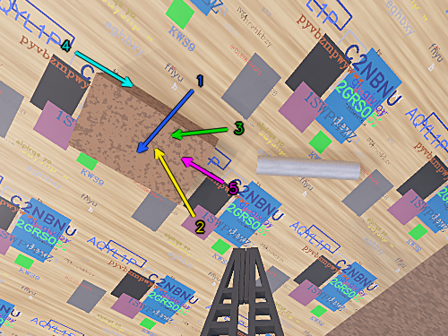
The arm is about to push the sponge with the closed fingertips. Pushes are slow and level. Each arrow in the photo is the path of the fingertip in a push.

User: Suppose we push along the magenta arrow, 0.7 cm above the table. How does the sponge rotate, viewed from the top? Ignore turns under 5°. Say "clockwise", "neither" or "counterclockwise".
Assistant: neither
